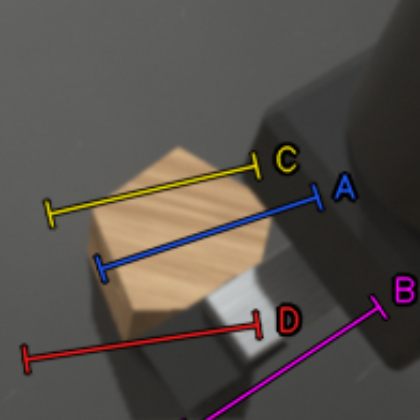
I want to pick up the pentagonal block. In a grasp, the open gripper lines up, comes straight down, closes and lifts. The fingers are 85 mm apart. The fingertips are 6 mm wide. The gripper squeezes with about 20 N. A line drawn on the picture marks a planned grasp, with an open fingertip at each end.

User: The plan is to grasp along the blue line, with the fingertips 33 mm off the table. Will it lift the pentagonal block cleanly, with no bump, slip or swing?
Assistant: Yes
